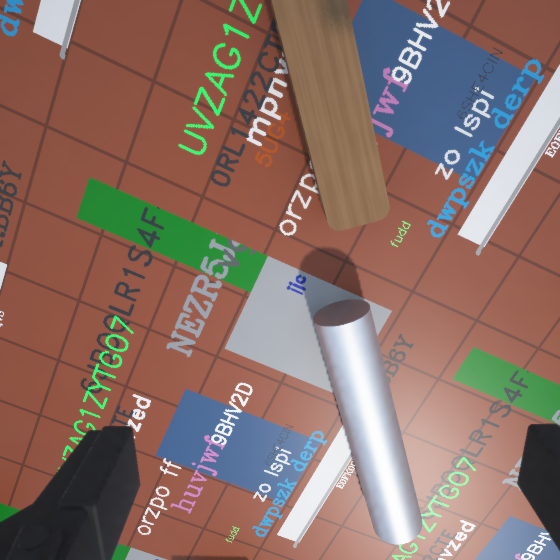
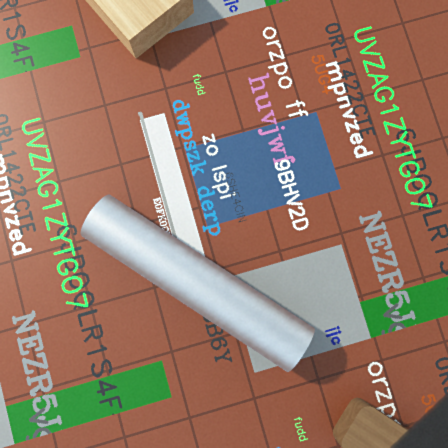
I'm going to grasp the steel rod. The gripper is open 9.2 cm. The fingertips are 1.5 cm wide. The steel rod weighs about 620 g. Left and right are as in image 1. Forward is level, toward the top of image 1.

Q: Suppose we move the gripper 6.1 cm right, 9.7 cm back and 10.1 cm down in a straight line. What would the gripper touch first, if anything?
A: Nothing
